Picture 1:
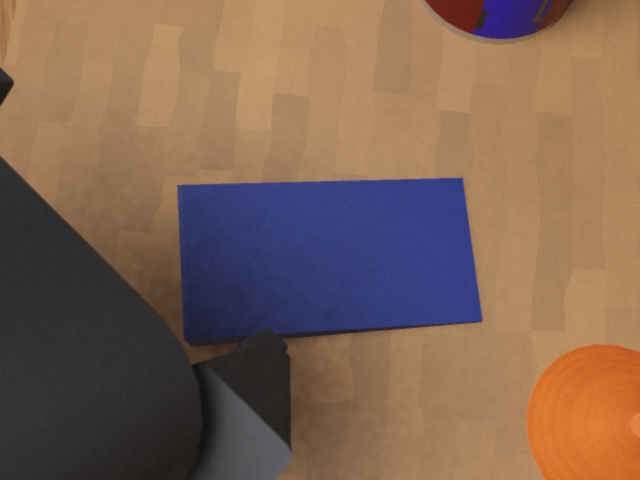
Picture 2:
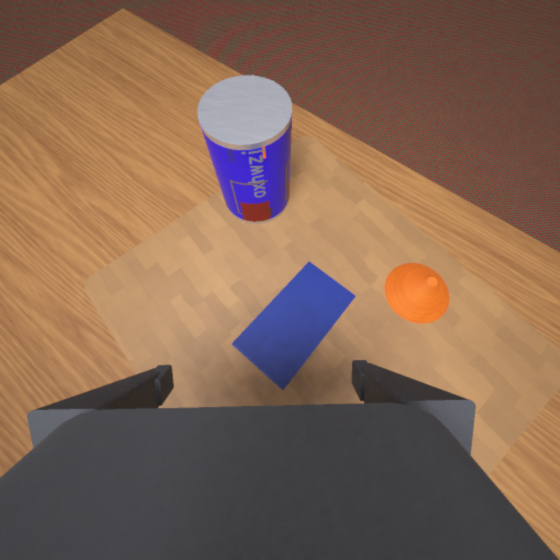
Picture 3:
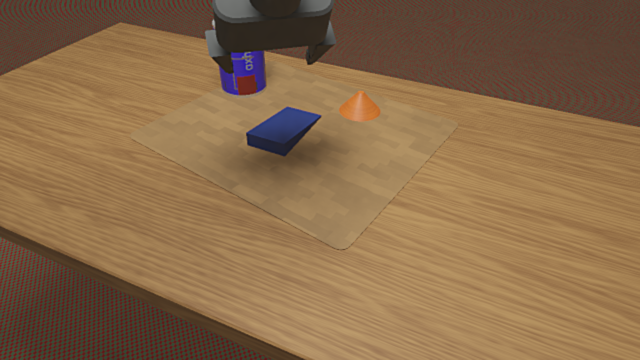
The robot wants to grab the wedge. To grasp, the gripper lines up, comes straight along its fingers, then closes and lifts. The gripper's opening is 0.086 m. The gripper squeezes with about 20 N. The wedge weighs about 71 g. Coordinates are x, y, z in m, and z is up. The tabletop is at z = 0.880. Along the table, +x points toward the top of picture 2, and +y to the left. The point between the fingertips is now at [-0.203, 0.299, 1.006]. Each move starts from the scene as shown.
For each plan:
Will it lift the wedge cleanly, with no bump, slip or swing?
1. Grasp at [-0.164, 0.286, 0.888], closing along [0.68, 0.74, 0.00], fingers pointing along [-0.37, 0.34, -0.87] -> Yes.
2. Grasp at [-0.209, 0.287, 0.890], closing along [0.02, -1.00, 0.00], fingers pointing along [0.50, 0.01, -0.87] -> No.
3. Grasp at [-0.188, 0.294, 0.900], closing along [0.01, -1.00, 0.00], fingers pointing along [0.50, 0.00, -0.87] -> No.
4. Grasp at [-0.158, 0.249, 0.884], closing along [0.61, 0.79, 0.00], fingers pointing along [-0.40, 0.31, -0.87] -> No.
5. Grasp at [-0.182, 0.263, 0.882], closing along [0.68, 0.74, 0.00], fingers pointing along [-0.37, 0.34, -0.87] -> No.
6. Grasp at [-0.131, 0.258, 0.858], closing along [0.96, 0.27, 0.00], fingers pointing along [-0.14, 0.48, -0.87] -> No.
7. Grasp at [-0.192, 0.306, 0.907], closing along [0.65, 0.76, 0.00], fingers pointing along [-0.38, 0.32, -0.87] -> No.
